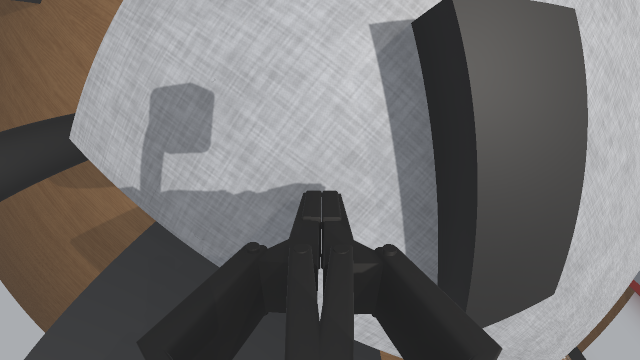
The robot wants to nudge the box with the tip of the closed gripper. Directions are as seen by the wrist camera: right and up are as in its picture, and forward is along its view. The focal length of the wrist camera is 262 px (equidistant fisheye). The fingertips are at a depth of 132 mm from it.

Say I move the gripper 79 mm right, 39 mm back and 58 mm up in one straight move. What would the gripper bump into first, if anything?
The box
